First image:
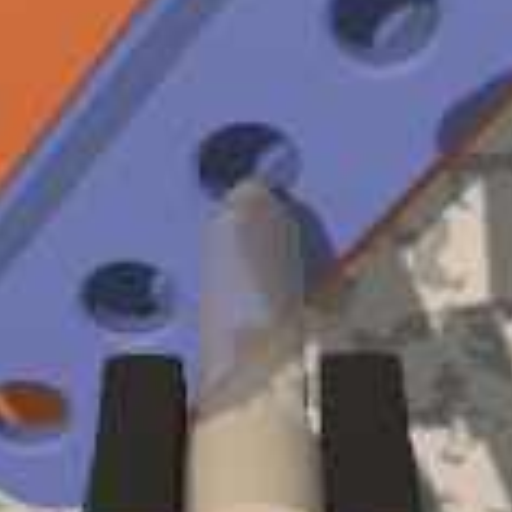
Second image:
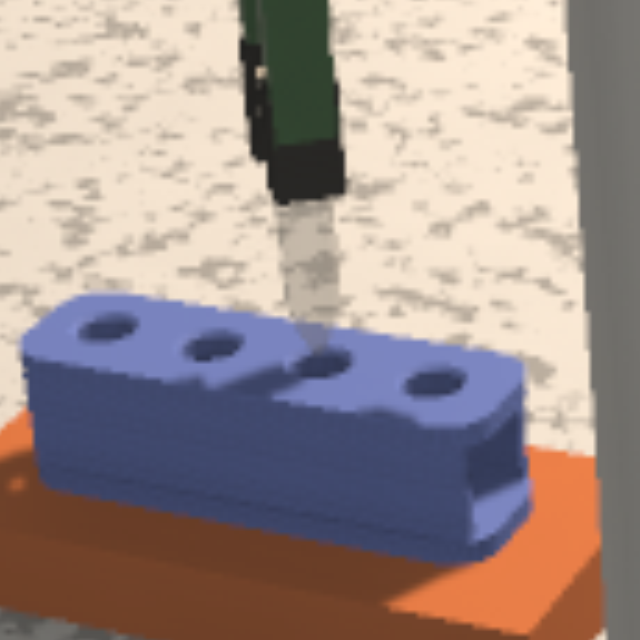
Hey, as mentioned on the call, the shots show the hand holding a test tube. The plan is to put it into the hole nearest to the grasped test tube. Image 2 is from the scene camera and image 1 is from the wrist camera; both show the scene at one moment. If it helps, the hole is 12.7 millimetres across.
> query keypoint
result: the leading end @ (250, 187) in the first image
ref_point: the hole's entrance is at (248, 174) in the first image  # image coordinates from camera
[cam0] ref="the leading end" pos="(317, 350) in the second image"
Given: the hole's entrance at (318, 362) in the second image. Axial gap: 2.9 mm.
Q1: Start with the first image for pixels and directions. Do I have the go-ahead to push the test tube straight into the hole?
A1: Yes. It's lined up and straight, so guide it straight in.
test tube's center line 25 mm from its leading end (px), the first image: (251, 311)
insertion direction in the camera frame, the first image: [-0.02, -0.68, 0.73]
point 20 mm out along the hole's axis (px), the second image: (310, 275)
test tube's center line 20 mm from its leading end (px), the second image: (309, 263)
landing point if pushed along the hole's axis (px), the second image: (319, 362)
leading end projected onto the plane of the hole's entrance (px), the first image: (250, 174)

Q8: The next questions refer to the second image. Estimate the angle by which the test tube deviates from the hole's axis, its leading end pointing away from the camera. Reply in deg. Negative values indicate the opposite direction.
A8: 0.0
